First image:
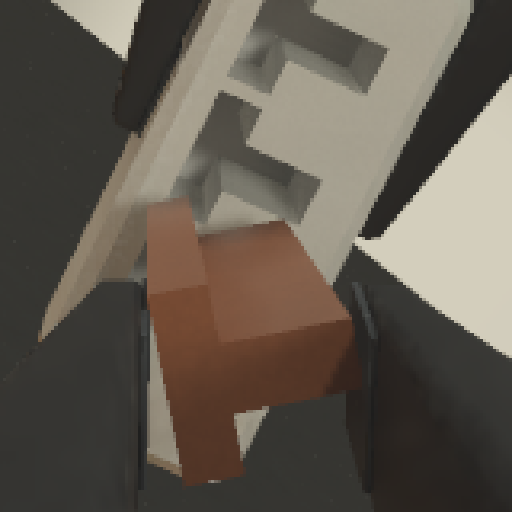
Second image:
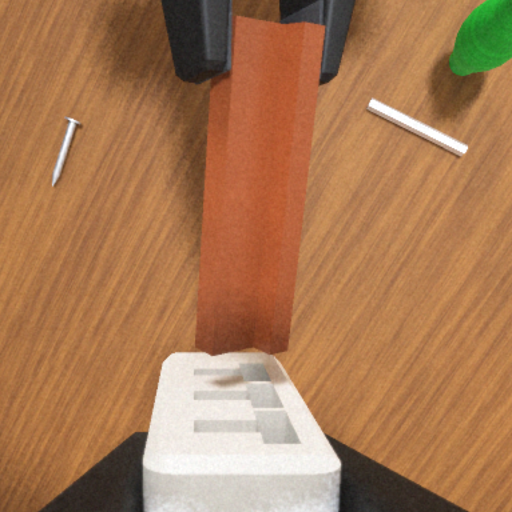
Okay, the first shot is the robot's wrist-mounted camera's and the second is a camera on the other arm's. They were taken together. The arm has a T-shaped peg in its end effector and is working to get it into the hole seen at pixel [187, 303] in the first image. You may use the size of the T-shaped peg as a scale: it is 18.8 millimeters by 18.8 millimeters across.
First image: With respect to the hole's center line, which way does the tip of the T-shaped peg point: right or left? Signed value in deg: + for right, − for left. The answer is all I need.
-1
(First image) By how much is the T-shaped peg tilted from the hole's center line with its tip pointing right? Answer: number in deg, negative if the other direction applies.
-1
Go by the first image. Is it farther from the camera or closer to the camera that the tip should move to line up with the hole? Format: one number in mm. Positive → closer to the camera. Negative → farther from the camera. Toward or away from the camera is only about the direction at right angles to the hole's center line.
-10.5
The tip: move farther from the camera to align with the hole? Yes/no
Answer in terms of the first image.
yes
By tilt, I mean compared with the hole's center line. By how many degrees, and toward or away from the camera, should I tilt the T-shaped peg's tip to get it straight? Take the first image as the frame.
9 degrees, toward the camera.
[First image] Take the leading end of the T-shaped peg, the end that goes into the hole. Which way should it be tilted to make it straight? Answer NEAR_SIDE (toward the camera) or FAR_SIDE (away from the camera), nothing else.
NEAR_SIDE
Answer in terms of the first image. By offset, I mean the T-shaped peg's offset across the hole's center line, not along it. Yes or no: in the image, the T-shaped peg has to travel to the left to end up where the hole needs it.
Yes
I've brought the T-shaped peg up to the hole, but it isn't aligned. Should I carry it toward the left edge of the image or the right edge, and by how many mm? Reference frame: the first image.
The left edge, 5.9 mm
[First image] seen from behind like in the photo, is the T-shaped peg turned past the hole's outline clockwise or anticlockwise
anticlockwise
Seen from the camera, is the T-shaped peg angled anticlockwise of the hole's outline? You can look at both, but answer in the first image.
Yes
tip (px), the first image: x=224, y=254
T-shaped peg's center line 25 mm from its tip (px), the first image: x=234, y=285
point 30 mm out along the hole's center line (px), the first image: x=189, y=382
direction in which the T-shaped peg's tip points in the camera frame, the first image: [-0.03, -0.03, 1.00]
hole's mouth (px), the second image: x=230, y=371
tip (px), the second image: x=233, y=345
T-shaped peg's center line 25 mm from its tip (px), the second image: x=241, y=245
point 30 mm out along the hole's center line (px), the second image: x=231, y=260
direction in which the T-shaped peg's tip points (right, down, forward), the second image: [-0.05, 0.94, 0.35]
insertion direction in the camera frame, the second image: [0.00, 0.98, 0.20]
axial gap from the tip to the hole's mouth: 9.9 mm
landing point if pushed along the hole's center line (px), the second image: x=233, y=383
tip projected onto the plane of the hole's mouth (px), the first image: x=222, y=234
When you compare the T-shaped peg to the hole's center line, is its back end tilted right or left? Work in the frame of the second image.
right
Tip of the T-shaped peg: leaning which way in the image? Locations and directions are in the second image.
Left
